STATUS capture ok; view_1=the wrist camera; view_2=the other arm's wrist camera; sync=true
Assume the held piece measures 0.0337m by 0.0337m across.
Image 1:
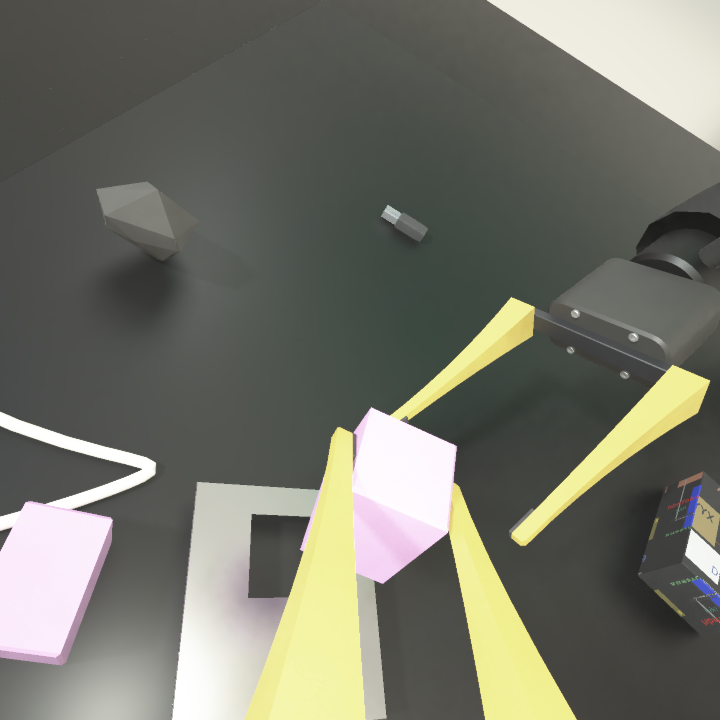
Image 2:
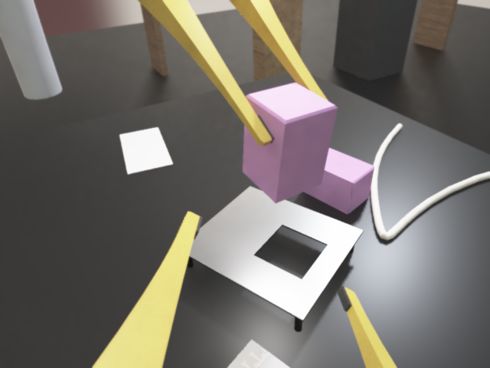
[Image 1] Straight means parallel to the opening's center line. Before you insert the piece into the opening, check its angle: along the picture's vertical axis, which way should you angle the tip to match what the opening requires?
Up
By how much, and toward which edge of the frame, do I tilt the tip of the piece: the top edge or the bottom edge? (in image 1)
5.5° toward the top edge
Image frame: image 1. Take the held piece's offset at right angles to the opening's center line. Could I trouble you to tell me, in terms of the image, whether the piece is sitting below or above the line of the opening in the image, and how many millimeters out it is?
Below, 4.3 mm
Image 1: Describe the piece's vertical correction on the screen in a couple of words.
Move it up
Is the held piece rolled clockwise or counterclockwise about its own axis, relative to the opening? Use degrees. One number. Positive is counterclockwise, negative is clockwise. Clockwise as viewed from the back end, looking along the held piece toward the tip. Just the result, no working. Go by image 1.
-20.8
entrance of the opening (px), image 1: (289,554)
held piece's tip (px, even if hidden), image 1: (351,527)
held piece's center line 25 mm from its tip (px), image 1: (376,500)
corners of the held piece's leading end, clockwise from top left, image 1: (325,478), (393,508), (379,580), (303,549)
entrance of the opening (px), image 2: (291,249)
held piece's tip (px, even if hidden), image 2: (281,179)
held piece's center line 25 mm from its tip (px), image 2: (285,144)
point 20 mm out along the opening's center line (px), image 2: (292,228)
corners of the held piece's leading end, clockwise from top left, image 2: (245,173), (285,158), (318,185), (275,203)
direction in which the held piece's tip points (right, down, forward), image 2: [-0.04, 0.78, 0.63]
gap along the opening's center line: 62.8 mm
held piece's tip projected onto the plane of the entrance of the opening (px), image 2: (279,253)
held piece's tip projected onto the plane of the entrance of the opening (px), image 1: (303,565)
